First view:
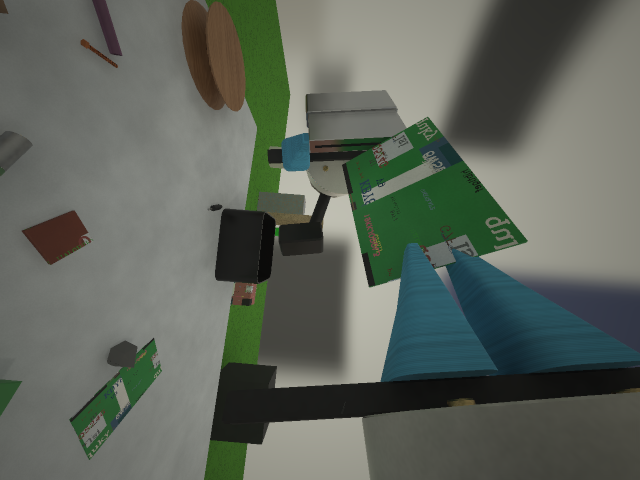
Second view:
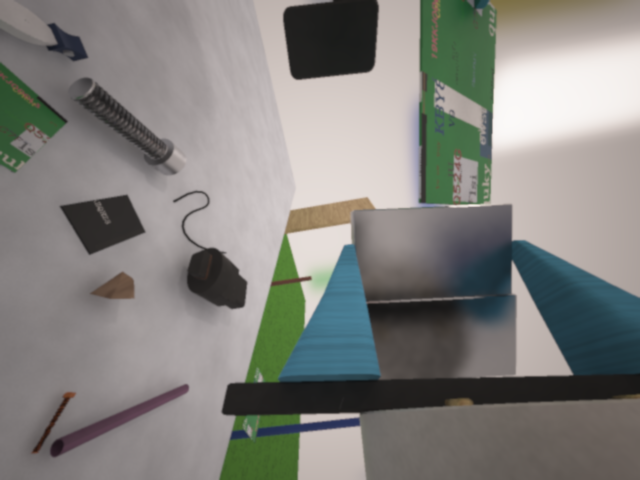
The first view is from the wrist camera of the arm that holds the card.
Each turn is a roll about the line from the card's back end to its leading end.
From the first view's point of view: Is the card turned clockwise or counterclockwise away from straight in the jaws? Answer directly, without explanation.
counterclockwise

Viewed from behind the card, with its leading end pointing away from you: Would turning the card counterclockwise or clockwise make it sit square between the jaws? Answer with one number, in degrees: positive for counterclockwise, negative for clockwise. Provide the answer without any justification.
-31

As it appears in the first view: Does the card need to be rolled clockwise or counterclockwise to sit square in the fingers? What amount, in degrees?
clockwise, 31°

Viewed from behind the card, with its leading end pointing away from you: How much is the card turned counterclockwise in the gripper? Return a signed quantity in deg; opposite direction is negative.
+31
